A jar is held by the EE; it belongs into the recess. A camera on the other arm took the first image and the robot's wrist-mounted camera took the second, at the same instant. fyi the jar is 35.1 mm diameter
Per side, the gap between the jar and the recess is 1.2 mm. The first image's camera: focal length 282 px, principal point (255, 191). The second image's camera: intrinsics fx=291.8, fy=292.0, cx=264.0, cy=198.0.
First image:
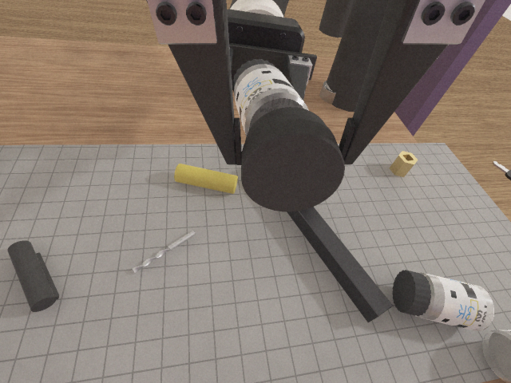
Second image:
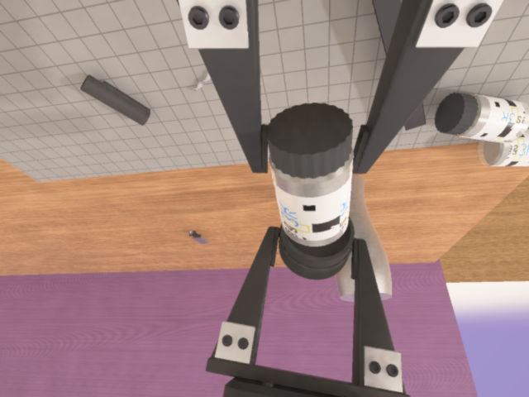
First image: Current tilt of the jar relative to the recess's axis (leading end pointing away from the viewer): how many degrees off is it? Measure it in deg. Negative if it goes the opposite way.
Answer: -1
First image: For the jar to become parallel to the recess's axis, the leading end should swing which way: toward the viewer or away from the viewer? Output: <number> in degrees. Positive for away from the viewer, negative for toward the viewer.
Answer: 1
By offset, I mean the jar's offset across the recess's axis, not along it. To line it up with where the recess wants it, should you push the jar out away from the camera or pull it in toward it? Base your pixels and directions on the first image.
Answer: Push out
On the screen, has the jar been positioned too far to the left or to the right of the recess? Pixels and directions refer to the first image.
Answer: It has been positioned too far to the left.
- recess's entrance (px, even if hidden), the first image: (286, 146)
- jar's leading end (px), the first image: (278, 127)
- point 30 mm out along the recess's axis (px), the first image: (281, 115)
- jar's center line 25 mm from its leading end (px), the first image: (268, 107)
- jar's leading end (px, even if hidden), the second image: (314, 220)
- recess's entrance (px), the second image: (317, 227)
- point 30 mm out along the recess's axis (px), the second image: (325, 196)
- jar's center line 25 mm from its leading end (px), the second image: (312, 189)
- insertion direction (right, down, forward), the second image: [0.02, 0.60, 0.80]
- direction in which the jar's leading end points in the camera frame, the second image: [0.17, 0.65, 0.74]
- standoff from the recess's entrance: 12.1 mm
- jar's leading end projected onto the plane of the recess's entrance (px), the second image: (311, 231)
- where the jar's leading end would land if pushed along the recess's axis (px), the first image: (280, 140)
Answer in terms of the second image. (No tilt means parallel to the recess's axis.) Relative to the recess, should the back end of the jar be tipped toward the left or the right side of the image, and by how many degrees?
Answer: Toward the right side, 9 degrees
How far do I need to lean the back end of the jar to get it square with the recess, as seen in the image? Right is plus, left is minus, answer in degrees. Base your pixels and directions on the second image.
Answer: 9°
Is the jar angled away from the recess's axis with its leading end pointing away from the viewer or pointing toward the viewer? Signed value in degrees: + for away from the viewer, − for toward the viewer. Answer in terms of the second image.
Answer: -2
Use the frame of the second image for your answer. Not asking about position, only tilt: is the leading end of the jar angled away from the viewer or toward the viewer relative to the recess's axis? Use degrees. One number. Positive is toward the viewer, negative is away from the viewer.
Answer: 2
